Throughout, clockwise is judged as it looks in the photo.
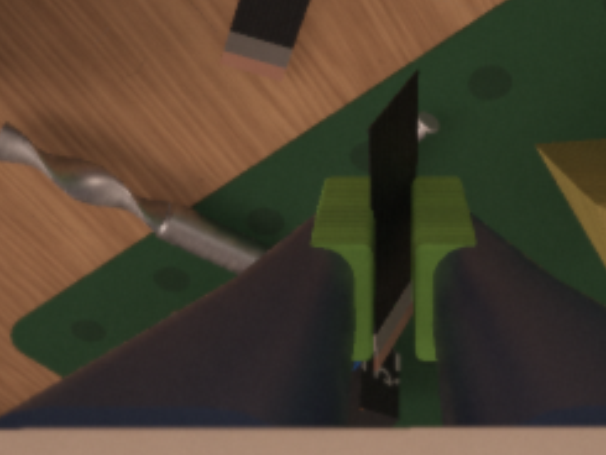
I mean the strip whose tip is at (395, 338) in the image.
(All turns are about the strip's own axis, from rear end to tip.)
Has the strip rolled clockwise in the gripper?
yes

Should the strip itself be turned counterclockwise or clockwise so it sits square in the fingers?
counterclockwise

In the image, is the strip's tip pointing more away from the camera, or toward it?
away
